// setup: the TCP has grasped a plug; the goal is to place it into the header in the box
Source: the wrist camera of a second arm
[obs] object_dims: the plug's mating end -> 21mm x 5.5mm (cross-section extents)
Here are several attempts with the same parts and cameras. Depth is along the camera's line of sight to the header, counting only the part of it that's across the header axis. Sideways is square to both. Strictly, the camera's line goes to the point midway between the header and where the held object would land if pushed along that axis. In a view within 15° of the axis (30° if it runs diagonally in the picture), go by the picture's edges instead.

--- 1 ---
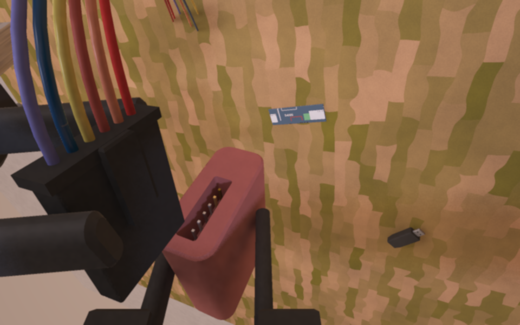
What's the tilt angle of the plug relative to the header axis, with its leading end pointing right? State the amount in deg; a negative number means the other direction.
-5
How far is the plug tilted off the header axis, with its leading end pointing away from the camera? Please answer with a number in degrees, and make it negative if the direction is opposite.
-9
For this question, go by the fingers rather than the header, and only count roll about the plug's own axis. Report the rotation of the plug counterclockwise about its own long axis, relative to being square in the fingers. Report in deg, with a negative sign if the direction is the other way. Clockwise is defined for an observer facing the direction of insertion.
-24
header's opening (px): (206, 205)

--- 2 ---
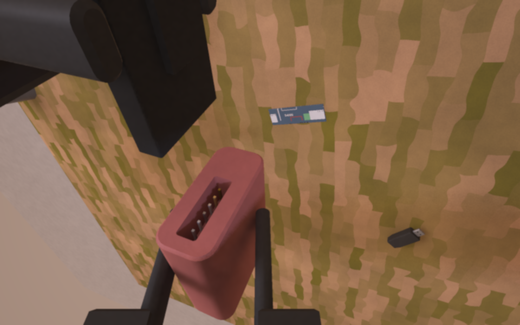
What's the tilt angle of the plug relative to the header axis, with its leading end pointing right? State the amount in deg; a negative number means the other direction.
0
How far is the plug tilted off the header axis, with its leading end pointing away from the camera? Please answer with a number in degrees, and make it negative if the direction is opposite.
0
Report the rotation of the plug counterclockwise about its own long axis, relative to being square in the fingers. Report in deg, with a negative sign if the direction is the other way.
0
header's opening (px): (206, 205)

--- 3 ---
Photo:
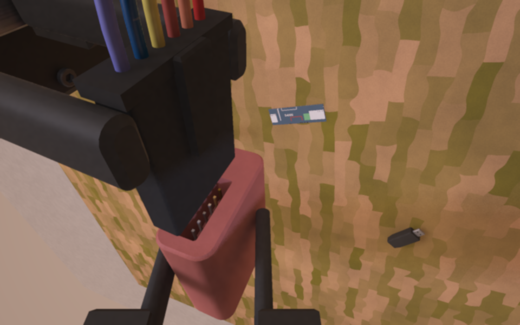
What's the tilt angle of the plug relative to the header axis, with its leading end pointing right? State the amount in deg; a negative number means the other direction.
-3
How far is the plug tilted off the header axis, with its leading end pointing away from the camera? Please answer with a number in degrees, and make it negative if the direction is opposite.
3
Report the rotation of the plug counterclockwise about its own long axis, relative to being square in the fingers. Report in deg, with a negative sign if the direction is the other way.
0
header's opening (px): (206, 205)

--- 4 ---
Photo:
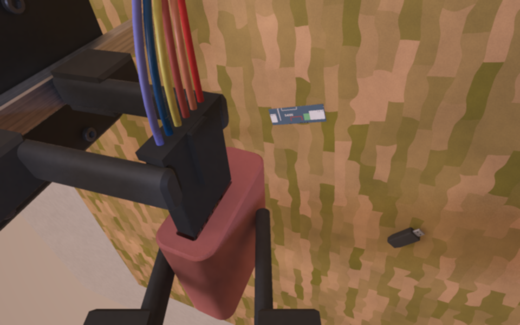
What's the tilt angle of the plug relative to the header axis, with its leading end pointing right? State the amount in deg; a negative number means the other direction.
0
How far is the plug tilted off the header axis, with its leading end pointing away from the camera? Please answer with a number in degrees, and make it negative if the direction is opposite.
0
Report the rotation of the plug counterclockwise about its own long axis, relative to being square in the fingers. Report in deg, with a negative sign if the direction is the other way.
-6
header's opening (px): (206, 205)

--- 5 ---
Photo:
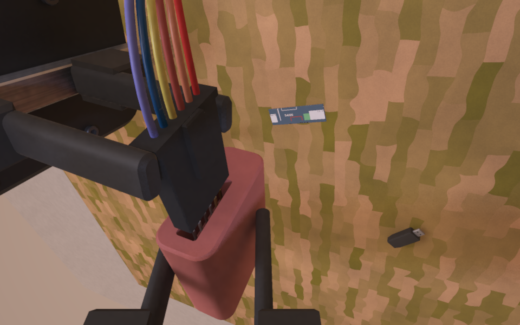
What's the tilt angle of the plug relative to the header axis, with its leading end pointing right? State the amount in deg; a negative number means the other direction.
0
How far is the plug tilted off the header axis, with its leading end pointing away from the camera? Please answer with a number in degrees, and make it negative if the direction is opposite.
0
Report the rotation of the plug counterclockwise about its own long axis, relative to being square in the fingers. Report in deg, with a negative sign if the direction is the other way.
0
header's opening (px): (206, 205)

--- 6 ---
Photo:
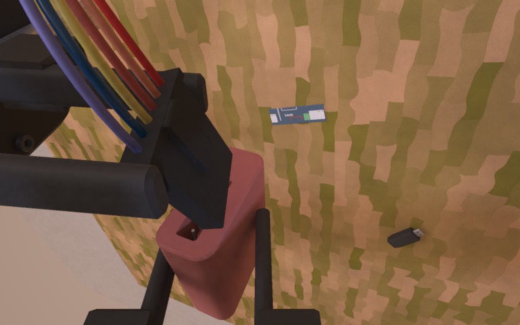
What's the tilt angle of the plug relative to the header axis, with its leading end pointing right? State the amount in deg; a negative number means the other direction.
18
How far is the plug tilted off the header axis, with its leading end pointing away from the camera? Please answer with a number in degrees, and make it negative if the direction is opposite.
6
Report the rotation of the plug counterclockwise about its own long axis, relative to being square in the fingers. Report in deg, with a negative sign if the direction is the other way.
-2
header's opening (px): (206, 205)

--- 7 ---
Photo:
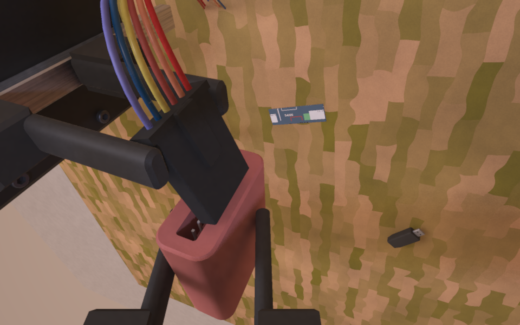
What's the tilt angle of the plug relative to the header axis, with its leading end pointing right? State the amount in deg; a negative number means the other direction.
16
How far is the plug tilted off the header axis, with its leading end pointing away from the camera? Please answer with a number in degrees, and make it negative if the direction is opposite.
-12
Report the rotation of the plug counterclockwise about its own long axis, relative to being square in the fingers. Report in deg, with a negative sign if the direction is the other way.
-1
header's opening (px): (206, 205)

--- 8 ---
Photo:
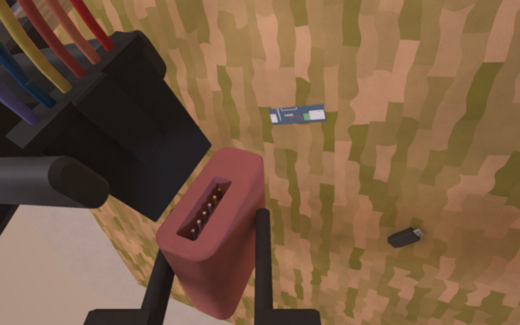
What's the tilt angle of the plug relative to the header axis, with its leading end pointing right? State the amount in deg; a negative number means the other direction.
18
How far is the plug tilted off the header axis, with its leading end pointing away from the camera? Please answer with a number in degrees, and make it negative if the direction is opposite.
4
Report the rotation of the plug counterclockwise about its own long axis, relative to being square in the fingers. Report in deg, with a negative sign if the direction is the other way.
-22
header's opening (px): (206, 205)
